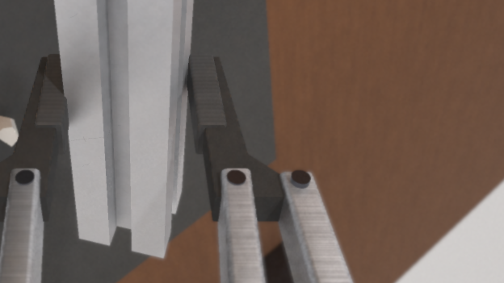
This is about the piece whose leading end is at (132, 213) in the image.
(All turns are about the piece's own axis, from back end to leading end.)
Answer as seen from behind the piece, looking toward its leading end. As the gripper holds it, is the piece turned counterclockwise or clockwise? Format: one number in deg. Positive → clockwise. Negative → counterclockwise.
16

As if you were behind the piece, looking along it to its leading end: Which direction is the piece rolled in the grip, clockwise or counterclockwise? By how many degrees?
16 deg clockwise
